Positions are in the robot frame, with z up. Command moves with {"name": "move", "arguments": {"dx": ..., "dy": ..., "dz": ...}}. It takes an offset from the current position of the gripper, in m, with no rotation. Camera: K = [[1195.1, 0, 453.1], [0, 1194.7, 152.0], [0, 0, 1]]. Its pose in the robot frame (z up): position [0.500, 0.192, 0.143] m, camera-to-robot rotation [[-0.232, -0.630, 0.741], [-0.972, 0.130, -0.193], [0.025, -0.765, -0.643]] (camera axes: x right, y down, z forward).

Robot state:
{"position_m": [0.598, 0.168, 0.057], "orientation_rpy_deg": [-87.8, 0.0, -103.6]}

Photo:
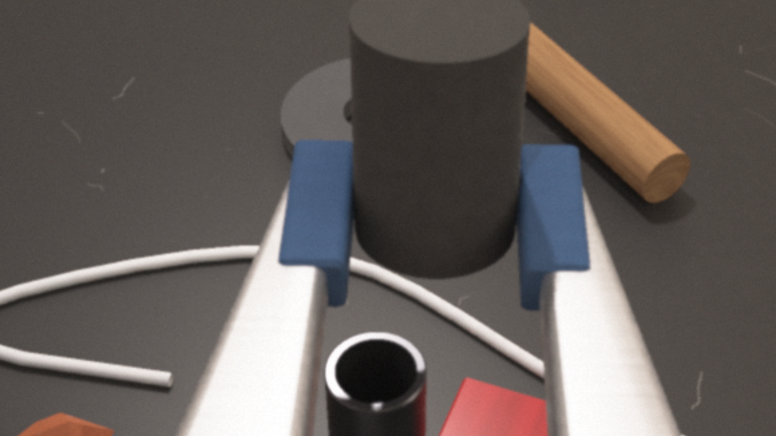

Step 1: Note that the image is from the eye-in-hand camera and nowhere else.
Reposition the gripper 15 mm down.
{"name": "move", "arguments": {"dx": 0.000, "dy": 0.000, "dz": -0.015}}
